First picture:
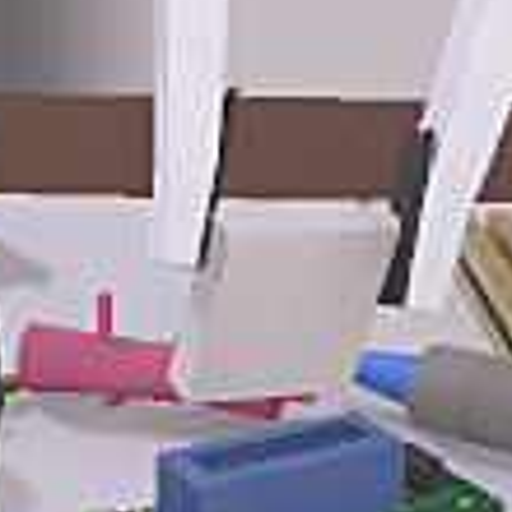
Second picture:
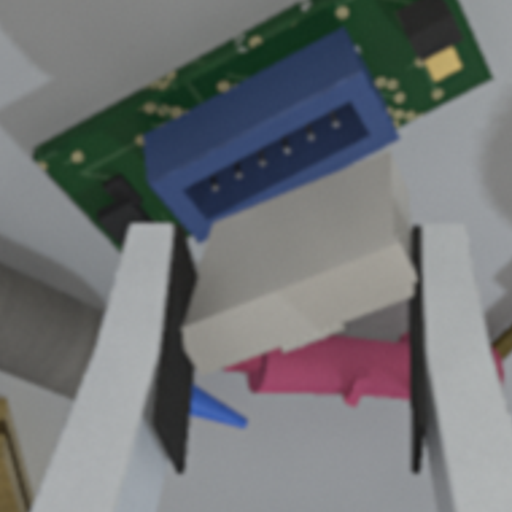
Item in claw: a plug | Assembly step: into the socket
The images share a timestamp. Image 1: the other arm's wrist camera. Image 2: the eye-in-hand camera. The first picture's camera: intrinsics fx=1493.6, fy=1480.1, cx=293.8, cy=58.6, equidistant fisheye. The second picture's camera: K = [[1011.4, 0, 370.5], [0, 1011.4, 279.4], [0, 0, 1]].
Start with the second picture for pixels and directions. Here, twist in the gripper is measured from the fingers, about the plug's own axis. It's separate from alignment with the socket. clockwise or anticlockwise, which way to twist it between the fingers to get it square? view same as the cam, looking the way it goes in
clockwise
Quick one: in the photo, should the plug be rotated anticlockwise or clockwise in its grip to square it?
It should be rotated clockwise in its grip.
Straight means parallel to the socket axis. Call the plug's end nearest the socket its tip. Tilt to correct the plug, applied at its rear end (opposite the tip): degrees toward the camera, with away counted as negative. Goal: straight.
-16°
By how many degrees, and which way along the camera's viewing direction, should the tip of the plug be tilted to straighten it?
16° toward the camera
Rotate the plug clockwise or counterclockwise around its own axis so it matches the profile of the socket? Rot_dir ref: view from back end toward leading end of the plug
counterclockwise
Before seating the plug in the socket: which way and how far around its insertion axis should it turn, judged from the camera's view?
counterclockwise 2°
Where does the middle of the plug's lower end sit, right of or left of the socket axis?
right
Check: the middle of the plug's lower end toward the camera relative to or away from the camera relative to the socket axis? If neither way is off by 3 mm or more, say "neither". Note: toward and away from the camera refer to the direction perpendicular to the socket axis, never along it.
neither
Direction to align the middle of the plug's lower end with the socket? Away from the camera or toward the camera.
toward
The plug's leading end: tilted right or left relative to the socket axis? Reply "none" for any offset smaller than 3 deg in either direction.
right
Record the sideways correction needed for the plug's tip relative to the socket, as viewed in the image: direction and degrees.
Left, 10°
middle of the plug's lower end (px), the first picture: [259, 385]
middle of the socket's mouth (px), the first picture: [282, 446]
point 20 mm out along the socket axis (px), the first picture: [283, 324]
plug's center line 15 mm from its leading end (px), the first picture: [284, 304]
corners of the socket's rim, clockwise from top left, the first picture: [187, 456], [347, 420], [373, 435], [210, 473]
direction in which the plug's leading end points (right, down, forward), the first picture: [-0.25, 0.90, 0.35]
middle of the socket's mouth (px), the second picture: [276, 162]
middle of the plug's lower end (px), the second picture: [309, 205]
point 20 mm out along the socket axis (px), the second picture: [298, 248]
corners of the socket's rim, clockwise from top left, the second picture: [181, 190], [350, 100], [370, 135], [206, 220]
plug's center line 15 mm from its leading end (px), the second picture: [304, 254]
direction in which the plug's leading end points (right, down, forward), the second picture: [0.00, -0.49, 0.87]
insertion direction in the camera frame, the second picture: [-0.22, -0.67, 0.71]
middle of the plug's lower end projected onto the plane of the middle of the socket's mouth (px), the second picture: [298, 166]
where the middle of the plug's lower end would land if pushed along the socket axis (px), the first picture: [259, 443]
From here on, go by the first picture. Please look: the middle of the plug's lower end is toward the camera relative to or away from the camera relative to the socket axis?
away
